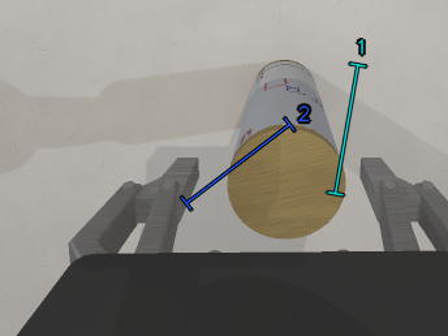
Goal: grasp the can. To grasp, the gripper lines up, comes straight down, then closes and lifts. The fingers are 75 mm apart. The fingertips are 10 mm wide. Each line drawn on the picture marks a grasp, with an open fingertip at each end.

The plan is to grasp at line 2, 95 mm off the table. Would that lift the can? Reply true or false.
false
